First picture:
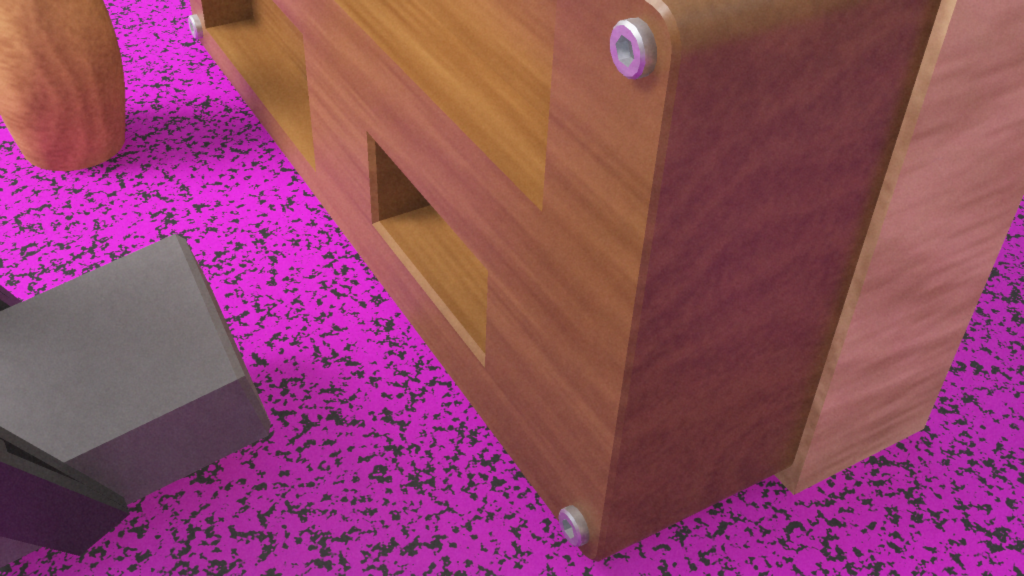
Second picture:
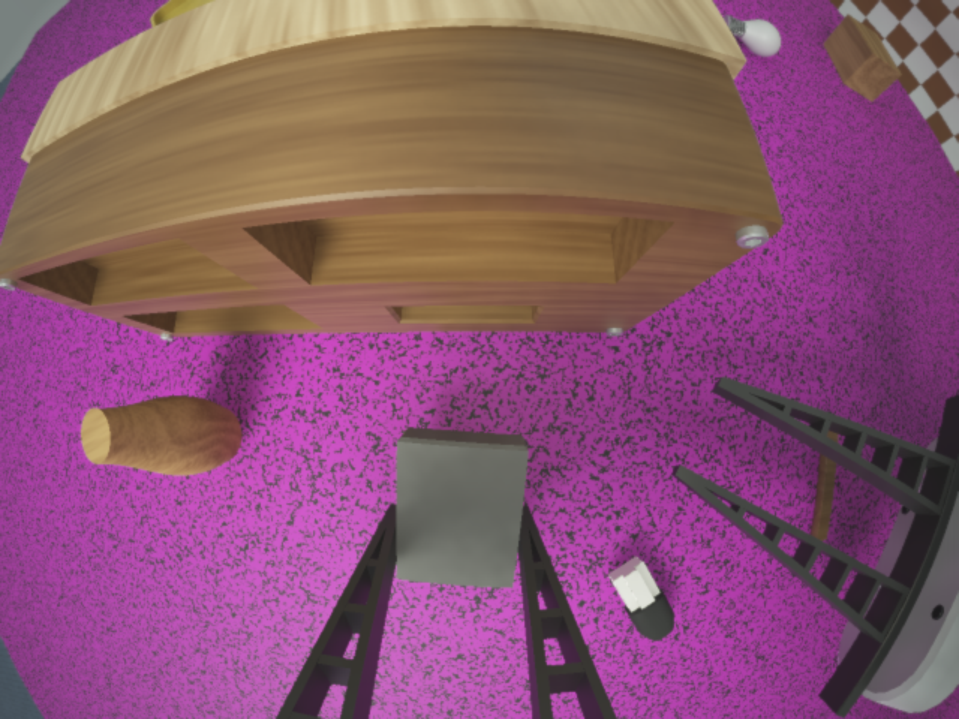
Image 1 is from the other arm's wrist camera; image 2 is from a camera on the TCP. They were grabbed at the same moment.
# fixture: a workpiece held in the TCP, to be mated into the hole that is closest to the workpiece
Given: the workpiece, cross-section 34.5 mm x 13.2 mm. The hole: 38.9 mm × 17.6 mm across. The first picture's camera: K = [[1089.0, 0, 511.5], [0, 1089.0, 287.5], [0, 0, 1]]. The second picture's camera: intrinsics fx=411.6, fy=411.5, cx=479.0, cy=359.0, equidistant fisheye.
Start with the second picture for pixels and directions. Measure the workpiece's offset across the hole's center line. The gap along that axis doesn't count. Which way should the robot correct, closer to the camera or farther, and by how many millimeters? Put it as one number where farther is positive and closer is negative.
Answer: -3.9 mm

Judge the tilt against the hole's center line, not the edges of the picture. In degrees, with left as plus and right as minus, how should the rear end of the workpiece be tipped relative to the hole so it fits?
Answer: -3°

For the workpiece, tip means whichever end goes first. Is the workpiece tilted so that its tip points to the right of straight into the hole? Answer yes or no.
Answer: yes

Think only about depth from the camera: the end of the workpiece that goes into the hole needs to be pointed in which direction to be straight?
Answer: Away from the camera

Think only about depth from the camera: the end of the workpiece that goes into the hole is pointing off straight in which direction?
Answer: Toward the camera
